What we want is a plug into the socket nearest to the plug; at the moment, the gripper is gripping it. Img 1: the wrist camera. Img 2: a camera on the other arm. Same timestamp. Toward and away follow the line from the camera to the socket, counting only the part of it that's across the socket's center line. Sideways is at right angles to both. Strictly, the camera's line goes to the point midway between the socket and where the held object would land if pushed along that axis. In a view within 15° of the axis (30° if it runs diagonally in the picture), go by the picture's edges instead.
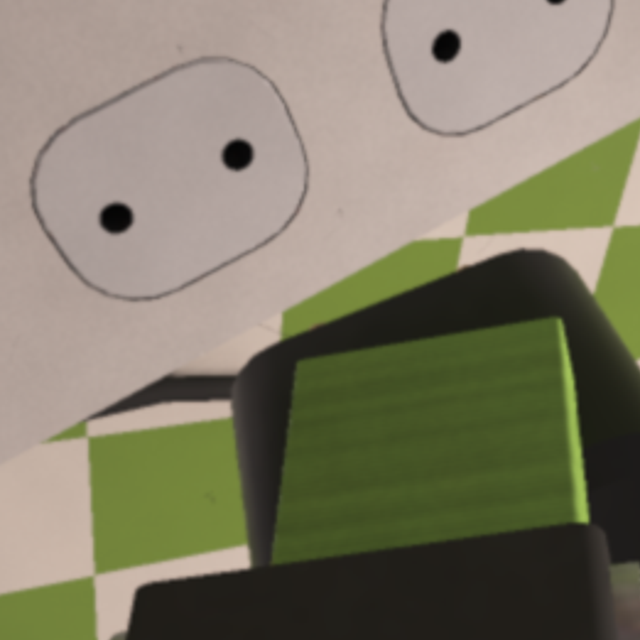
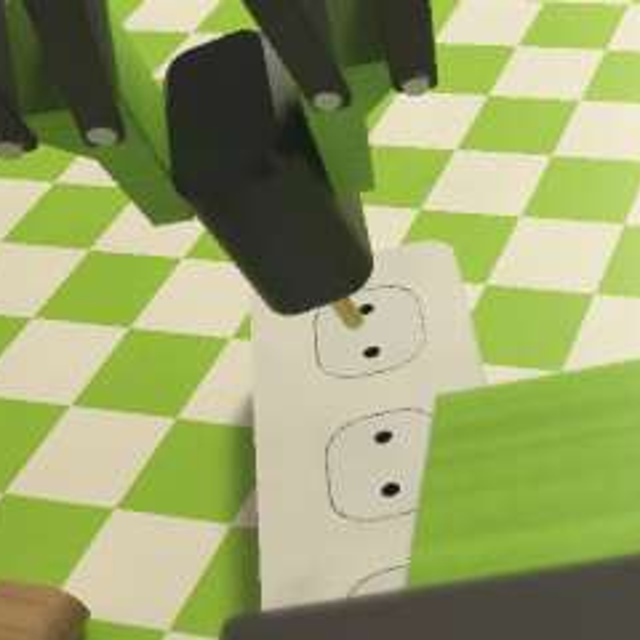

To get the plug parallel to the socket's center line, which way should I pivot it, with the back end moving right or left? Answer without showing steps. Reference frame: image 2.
Right

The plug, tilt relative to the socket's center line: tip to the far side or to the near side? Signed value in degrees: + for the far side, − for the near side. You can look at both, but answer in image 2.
10

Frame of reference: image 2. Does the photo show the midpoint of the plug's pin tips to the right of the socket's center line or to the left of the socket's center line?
Right

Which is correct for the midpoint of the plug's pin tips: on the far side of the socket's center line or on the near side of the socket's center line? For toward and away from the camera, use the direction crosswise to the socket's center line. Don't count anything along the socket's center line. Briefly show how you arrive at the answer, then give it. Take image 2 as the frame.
Image 2: tip at x=349, y=291, socket at x=386, y=462
Image 1: tip at x=394, y=307, socket at x=177, y=186
Let g be the gap along the axis, d the offset away from image 2's camera, and s the offset to the right in image 2
s ≈ 6.0 mm
In image 2 it looks 38.6 mm out along the axis: 0.74 g + 0.67 d - 0.01 s = 38.6
In image 1 it looks 14.2 mm across the axis (right is positive): 1.0 d + 0.08 s = 14.2
Solving: g = 39.8 mm, d = 13.7 mm
Answer: Far side

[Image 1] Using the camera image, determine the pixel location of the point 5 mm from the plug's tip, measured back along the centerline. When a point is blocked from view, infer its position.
x=401, y=328

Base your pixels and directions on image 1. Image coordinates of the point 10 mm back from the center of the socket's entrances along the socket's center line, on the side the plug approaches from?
x=199, y=221

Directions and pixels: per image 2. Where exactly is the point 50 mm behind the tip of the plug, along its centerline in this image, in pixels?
x=231, y=119

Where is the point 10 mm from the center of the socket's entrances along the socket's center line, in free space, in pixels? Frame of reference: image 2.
x=375, y=433

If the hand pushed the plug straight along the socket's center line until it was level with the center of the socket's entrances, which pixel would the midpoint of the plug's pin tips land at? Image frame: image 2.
x=396, y=420

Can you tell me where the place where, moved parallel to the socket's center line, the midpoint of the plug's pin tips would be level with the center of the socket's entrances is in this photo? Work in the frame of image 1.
x=279, y=162

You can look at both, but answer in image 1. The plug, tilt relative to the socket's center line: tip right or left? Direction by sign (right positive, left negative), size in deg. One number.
10
